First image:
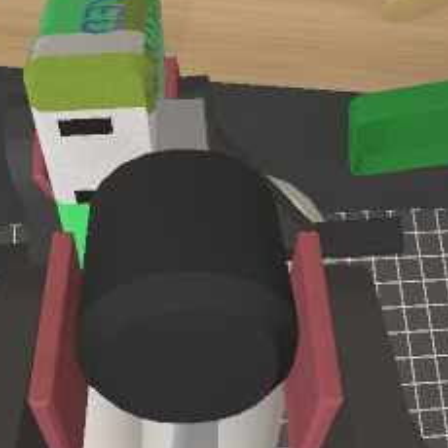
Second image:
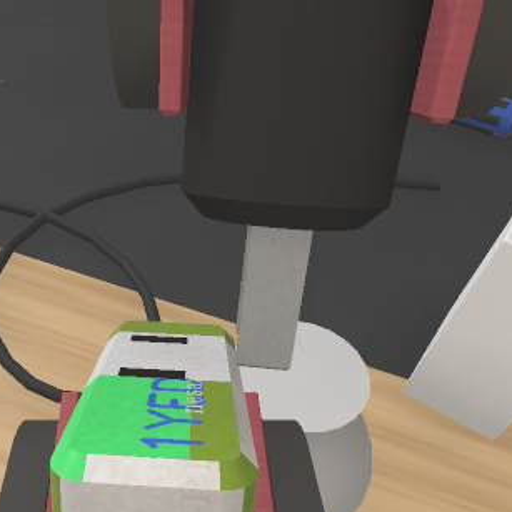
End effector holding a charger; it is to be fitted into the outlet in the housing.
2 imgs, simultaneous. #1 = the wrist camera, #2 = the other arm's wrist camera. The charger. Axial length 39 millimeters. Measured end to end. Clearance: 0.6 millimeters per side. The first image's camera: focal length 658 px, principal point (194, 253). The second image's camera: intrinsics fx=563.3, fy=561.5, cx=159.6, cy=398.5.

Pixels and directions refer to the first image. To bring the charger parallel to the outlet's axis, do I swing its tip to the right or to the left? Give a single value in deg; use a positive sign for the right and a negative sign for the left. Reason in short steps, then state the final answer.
Tip at (179, 141)
30 mm back along its center line: (185, 301)
If it were straight, that would be at (178, 301)
The difference has a component of 7.3 px to the right
At about 9.03 px/mm, that's 7.3 / 9.03 = 0.8 mm
Its tail end leans asin(0.8 / 30) = 2° that way, so its tip points to the left
Answer: 2
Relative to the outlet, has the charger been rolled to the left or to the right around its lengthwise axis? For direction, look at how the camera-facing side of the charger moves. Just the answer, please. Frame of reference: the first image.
right
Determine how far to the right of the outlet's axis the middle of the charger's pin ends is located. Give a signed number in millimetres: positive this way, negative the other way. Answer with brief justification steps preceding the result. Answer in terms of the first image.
Tip at (179, 141), outlet at (92, 163)
Gap along the axis ≈ 0.2 mm
Pushed straight in, it lands at (180, 140)
Its miss has a component of 84.7 px to the right
Scale that way ≈ 6.94 px/mm
Offset = 84.7 / 6.94 = 12.2 mm
Answer: 12.2
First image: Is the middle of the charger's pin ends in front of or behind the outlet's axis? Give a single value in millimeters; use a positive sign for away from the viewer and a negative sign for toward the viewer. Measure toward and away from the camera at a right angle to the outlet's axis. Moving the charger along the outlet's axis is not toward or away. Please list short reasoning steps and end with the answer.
The first image: tip at (179, 141), outlet at (92, 163)
The second image: tip at (260, 350), outlet at (155, 354)
Let g be the gap along the axis, d the offset away from the first image's camera, and s the offset to the right in the first image
s ≈ 12.2 mm
In the first image it looks -5.3 mm out along the axis: 0.62 g + 0.78 d - 0.08 s = -5.3
In the second image it looks 1.1 mm out along the axis: 0.94 g - 0.32 d - 0.08 s = 1.1
Solving: g = 0.3 mm, d = -5.7 mm
Answer: -5.7
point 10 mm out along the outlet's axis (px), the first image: (85, 208)
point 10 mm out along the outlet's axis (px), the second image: (158, 273)
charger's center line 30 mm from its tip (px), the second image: (297, 82)
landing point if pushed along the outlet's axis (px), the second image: (259, 351)
